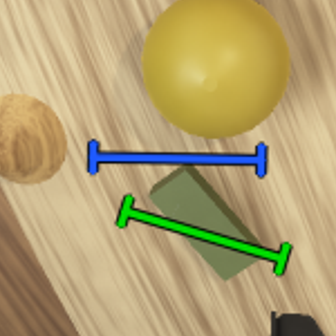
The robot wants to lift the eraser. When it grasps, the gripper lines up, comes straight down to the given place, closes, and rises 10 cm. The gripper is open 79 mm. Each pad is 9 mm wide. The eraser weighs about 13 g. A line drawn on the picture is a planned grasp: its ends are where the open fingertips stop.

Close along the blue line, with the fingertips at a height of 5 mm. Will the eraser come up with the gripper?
No.
